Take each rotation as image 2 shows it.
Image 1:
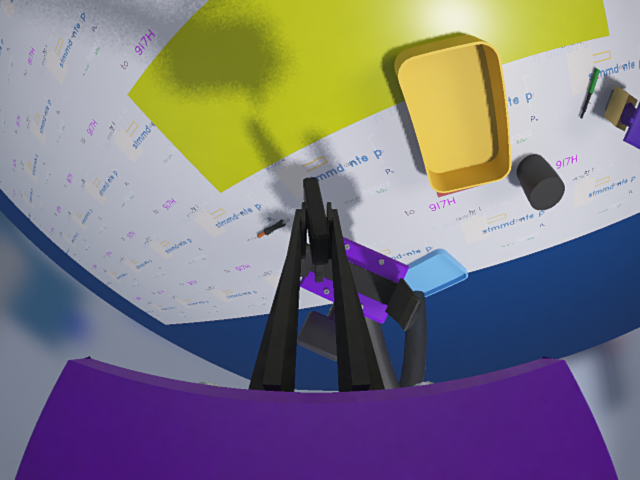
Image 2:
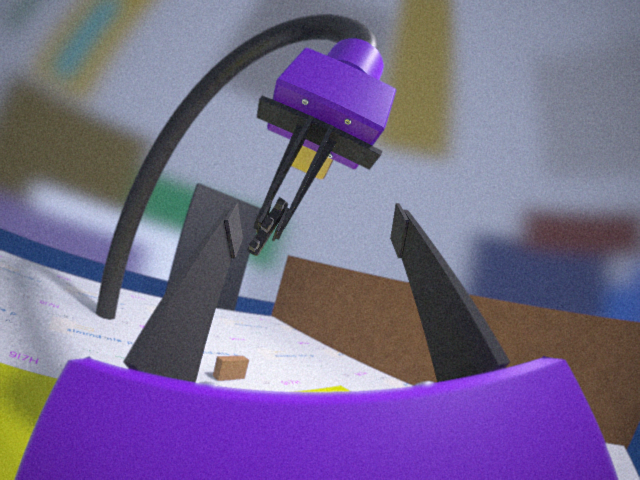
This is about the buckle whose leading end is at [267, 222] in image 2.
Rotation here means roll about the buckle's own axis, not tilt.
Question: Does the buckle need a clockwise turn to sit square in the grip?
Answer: no
